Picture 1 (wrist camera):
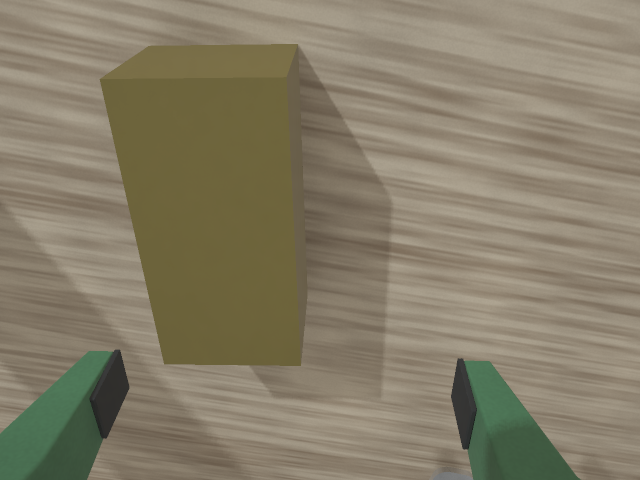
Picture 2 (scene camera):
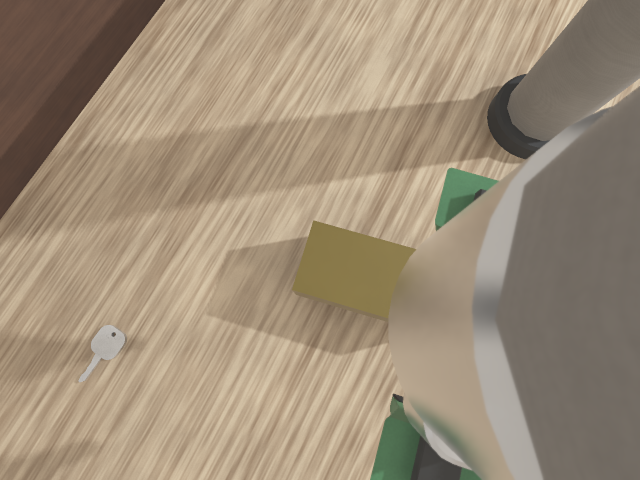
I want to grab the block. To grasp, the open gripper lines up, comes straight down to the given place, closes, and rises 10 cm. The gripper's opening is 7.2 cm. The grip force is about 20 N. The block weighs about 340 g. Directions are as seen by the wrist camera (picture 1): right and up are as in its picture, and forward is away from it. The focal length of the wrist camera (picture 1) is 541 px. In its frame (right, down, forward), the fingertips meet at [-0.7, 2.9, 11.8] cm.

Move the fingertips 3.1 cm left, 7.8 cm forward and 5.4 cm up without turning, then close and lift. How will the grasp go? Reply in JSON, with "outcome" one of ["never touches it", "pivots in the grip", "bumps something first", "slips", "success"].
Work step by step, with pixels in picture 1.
Open fingertips: [116, 168] and [313, 171]
Their height above the table: 4.4 cm
Way in: clear.
The fingers overlap it by 0.7 cm from their tips.
Width at the pads: 5.9 cm
Once gripped, the pads press on it head-on.
Weight: about 340 g
Center of mass: [227, 211], 2.7 cm horizontally from the middle of where it's gripped
The pads can hold that.
Answer: {"outcome": "success"}
